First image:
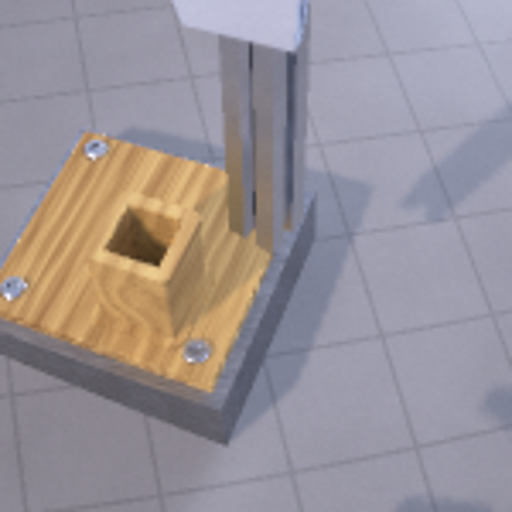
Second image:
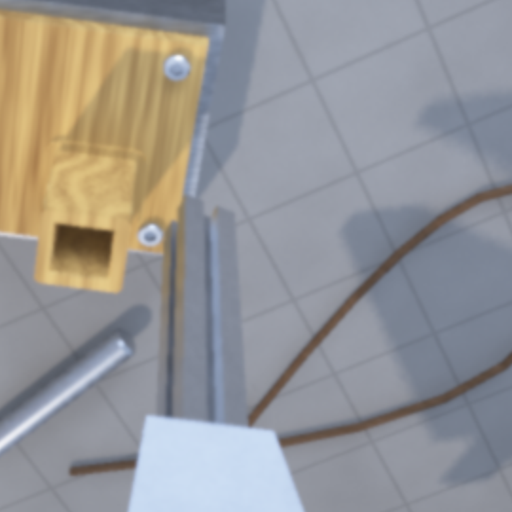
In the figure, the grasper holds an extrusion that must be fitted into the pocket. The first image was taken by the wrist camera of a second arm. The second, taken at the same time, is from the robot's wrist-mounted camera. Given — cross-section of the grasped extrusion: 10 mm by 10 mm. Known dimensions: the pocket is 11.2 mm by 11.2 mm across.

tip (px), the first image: x=266, y=224
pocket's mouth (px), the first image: x=143, y=234
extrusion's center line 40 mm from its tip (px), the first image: x=265, y=76
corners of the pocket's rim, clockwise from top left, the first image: x=128, y=204, x=182, y=220, x=158, y=266, x=104, y=248
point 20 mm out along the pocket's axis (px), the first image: x=132, y=168
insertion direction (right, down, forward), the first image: [0.08, 0.63, 0.78]
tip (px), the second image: x=199, y=223
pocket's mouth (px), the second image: x=82, y=252
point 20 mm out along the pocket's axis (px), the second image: x=70, y=324
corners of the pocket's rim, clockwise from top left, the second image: x=55, y=224, x=114, y=231, x=107, y=279, x=50, y=272
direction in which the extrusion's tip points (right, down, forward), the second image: [0.04, -0.41, 0.91]
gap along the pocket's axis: 0.2 mm
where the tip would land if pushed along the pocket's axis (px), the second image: x=199, y=223
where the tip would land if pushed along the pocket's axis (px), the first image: x=266, y=224
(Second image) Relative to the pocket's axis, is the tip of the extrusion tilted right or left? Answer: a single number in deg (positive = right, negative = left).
0
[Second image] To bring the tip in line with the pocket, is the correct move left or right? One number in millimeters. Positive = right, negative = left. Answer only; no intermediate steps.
-21.5
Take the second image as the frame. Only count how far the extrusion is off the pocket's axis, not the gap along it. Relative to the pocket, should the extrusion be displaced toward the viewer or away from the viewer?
Away from the viewer
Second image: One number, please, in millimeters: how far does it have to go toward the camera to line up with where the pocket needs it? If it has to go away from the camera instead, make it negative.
-8.8 mm
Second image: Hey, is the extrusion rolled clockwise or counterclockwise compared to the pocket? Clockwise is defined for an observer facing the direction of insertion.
clockwise
